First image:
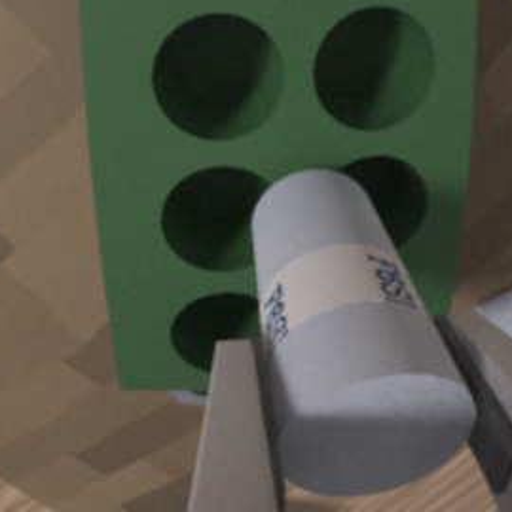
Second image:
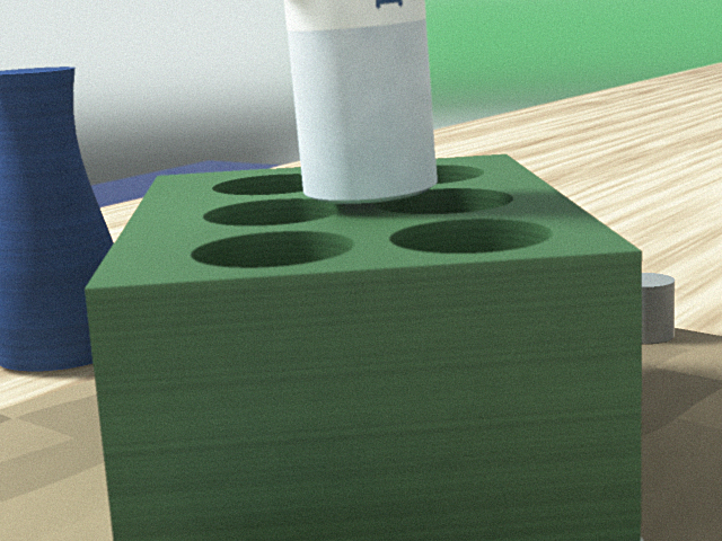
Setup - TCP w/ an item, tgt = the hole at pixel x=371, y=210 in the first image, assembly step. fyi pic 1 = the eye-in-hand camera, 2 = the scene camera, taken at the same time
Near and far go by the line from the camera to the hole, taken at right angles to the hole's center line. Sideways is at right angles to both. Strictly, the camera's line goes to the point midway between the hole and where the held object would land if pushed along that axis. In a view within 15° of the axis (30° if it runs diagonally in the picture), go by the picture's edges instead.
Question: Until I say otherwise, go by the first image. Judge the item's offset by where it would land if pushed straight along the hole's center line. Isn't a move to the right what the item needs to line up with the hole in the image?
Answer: Yes
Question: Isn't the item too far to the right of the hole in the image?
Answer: No
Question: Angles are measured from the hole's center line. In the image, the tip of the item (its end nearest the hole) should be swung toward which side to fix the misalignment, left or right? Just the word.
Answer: left
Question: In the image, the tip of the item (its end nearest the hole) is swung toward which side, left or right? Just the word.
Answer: right
